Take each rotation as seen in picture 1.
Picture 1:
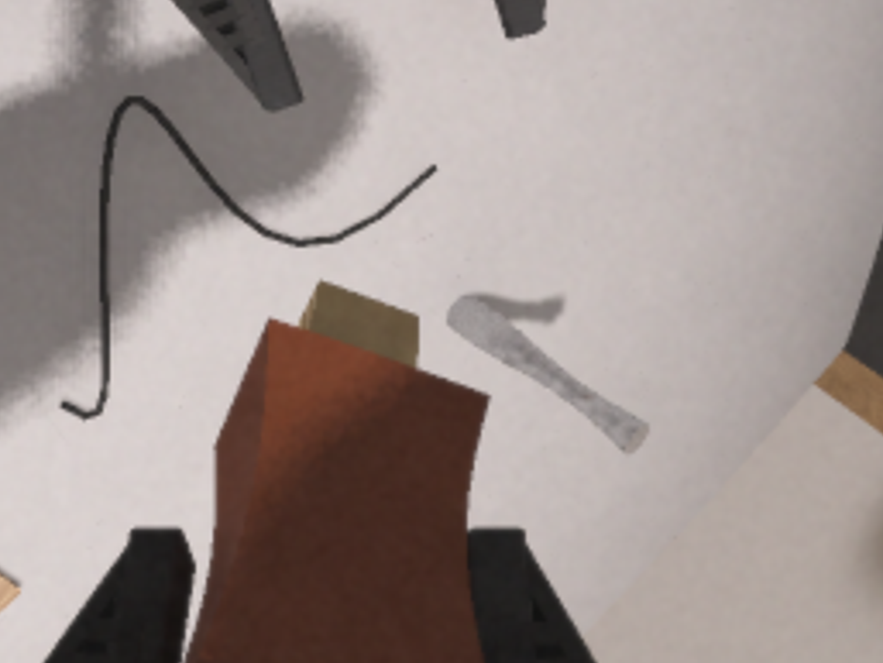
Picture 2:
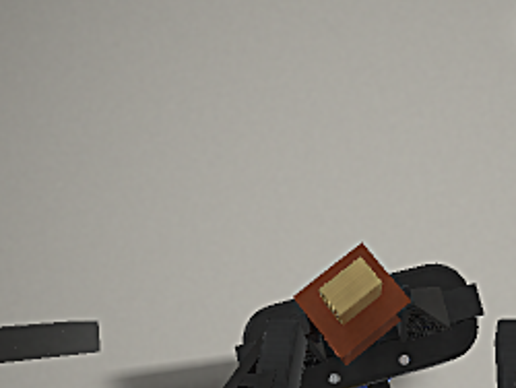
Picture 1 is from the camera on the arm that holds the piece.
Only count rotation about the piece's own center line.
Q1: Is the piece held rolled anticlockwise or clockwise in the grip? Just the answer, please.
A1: Clockwise
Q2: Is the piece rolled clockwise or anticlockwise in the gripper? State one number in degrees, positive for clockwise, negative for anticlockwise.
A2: 24.6
